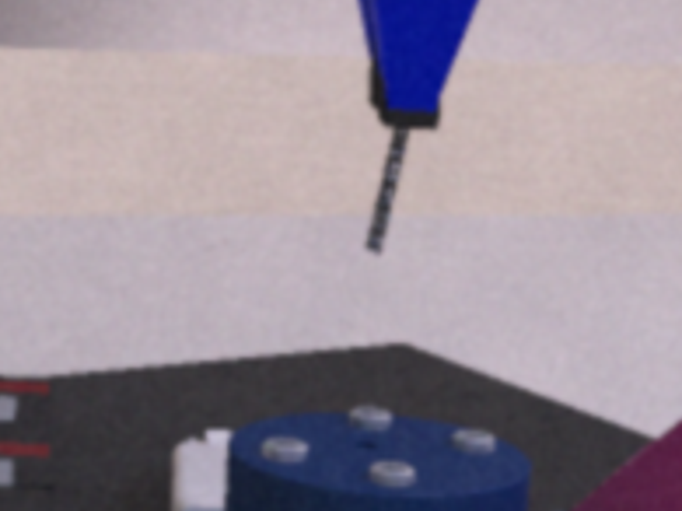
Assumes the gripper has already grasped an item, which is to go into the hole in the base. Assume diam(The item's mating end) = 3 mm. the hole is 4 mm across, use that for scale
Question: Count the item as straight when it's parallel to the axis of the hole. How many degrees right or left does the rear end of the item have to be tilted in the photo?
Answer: 9° left.
